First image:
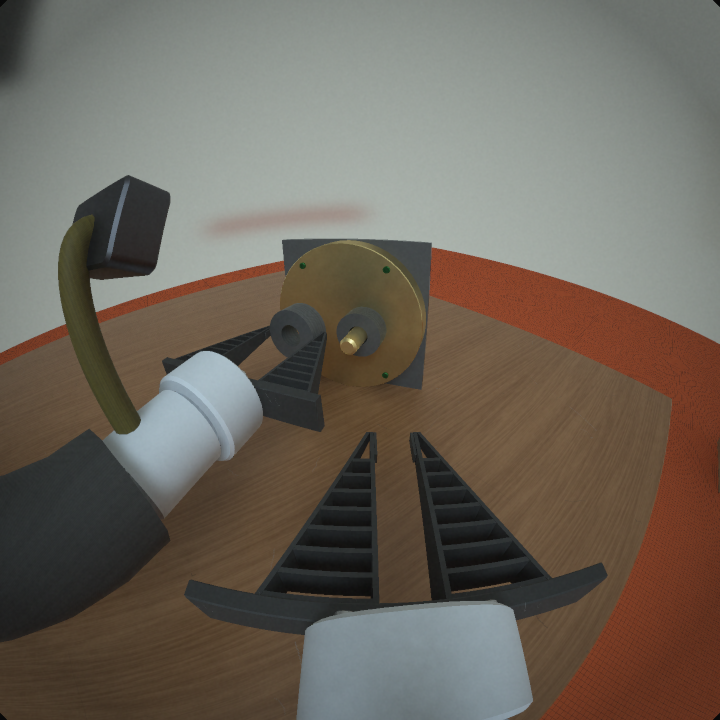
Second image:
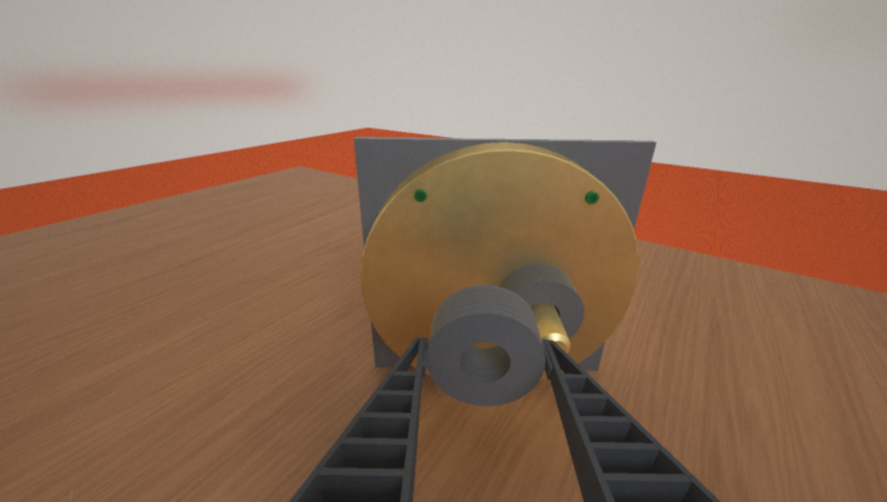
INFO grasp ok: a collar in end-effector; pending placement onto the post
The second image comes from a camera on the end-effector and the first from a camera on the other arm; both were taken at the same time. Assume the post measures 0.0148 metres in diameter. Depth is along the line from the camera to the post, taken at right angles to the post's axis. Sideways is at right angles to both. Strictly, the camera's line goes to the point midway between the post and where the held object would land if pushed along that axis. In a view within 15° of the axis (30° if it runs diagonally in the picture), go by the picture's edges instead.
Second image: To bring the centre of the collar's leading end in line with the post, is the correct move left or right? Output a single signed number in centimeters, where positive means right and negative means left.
2.51
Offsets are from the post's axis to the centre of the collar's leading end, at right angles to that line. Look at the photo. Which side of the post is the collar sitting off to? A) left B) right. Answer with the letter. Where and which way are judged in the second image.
A
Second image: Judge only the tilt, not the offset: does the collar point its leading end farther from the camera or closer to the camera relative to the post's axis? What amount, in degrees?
farther, 2.7°
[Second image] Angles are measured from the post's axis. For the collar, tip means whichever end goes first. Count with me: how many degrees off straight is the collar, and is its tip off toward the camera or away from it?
2.7 degrees, away from the camera.
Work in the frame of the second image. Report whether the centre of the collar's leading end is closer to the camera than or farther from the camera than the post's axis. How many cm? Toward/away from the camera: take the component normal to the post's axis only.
closer, 2.62 cm
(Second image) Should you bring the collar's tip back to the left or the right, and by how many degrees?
The left, 3.3°
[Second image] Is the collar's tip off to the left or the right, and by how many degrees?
The right, 3.3°
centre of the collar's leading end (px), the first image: [304, 327]
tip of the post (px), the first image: [347, 347]
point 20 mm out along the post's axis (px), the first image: [336, 359]
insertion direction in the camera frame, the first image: [0.35, -0.47, 0.81]
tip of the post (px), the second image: [554, 350]
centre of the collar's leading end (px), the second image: [484, 330]
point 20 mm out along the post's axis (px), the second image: [567, 386]
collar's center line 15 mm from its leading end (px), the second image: [484, 356]
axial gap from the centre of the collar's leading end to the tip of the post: 0.96 cm
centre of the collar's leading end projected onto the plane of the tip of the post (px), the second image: [482, 315]
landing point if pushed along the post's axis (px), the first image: [310, 322]
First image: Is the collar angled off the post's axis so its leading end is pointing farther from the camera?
no
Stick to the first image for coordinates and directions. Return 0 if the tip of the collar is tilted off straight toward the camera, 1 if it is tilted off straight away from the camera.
0
